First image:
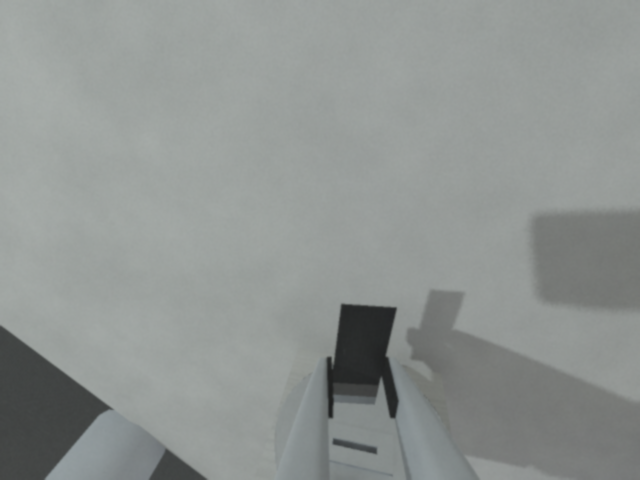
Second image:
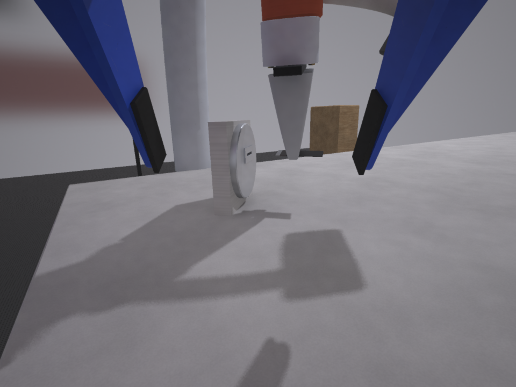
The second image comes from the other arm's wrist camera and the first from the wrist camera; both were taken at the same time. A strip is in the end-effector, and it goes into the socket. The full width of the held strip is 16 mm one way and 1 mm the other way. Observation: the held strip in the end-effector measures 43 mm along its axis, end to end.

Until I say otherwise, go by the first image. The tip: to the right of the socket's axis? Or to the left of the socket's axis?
left
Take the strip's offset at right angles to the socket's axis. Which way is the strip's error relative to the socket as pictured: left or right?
Left
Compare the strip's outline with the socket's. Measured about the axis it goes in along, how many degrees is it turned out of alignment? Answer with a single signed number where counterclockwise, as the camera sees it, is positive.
+10.2 degrees
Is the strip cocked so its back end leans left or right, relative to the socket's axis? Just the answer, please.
right
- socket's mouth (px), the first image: (354, 445)
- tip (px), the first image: (351, 402)
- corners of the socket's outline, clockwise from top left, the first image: (333, 437), (377, 447), (377, 453), (332, 443)
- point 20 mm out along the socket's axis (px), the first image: (359, 413)
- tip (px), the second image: (277, 152)
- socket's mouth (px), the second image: (249, 153)
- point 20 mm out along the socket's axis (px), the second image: (269, 153)
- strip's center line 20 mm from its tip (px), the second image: (298, 153)
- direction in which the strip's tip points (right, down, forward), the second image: [-0.97, -0.06, 0.25]
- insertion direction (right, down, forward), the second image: [-0.98, -0.04, 0.22]
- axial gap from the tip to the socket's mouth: 26 mm
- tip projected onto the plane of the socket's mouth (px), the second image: (250, 152)
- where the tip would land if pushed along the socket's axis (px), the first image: (346, 445)
